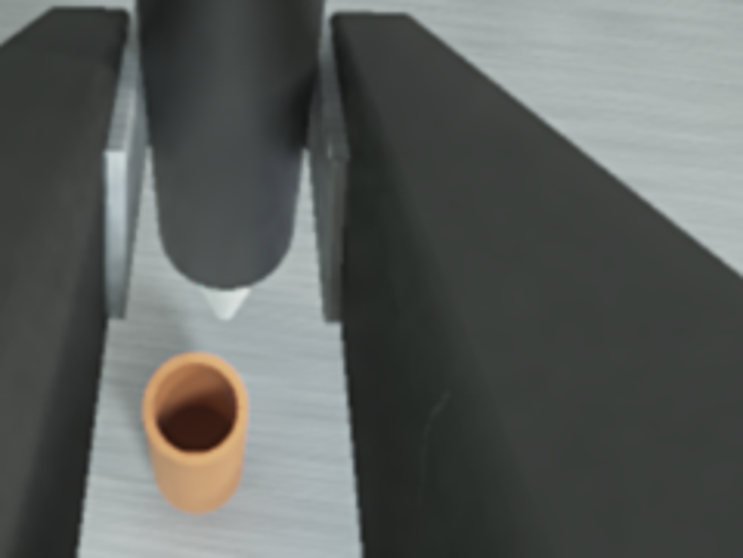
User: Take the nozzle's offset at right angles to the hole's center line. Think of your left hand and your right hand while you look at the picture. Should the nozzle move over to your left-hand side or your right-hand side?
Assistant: It should move over to the left-hand side.

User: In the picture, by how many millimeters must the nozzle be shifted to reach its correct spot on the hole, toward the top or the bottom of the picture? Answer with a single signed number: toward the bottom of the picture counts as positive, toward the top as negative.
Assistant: -4 mm

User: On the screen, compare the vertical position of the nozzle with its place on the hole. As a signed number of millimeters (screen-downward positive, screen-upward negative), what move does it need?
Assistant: -4 mm
